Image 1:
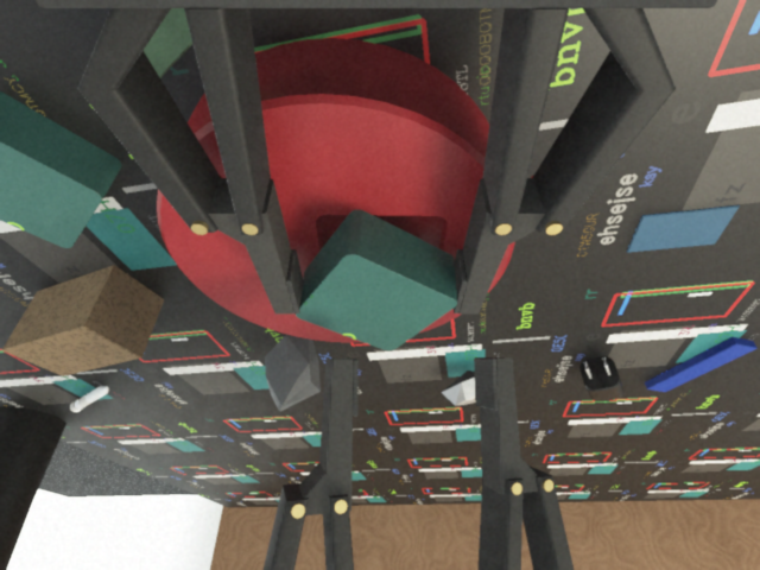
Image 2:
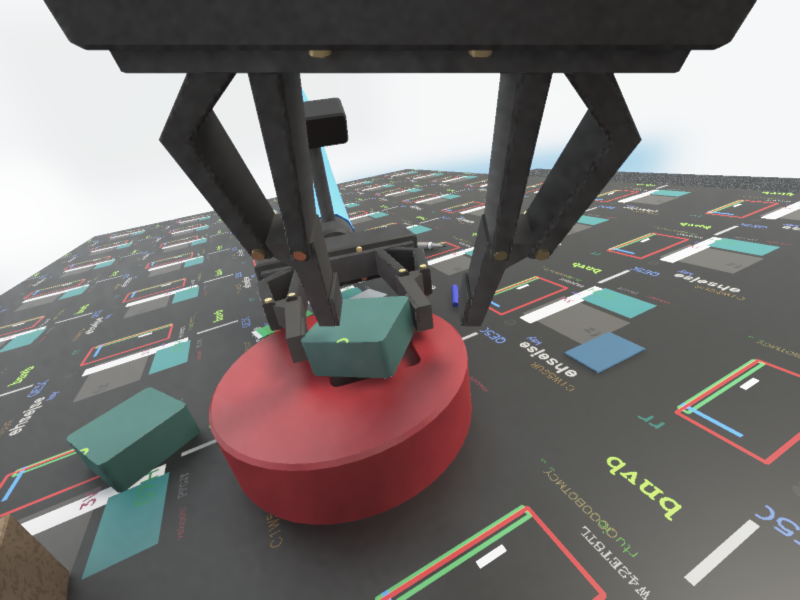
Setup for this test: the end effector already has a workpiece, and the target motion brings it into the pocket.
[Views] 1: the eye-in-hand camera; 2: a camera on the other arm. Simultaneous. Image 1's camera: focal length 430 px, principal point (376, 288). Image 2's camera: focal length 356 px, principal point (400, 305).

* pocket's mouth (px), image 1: (381, 259)
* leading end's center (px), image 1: (376, 266)
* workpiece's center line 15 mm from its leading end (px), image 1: (374, 294)
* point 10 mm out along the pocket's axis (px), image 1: (380, 277)
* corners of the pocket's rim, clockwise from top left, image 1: (314, 214), (449, 216), (434, 295), (326, 293)
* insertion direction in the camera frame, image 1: [0.02, -0.80, 0.59]
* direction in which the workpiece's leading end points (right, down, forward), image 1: [0.07, -0.79, 0.61]
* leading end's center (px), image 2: (366, 350)
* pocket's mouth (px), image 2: (369, 351)
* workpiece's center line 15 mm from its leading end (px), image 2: (360, 328)
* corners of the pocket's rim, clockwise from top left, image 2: (324, 341), (400, 321), (423, 362), (330, 389)
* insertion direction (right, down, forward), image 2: [0.15, 0.88, 0.44]
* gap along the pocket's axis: 2.2 mm
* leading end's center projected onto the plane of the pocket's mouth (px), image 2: (367, 353)
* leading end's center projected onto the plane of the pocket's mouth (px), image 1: (376, 262)

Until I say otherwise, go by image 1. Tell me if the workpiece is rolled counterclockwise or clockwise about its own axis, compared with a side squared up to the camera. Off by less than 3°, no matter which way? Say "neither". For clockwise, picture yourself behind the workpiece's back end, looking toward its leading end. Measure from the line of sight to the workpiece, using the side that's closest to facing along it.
clockwise

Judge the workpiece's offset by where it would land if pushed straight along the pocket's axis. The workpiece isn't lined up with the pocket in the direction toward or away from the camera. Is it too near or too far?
Too far

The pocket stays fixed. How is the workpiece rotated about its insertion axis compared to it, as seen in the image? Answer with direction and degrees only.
clockwise 32 degrees

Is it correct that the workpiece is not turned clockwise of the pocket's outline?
No

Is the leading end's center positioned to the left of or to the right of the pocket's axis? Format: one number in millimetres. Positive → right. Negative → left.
-1.7

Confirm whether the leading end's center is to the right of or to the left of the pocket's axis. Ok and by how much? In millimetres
1.7 mm left

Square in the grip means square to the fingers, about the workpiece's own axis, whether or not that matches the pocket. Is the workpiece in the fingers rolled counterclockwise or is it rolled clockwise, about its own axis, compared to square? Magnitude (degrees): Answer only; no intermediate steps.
32° clockwise

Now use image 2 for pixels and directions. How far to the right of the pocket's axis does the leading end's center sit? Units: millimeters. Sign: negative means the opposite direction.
-1.6

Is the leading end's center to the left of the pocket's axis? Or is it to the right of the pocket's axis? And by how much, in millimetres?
1.6 mm left
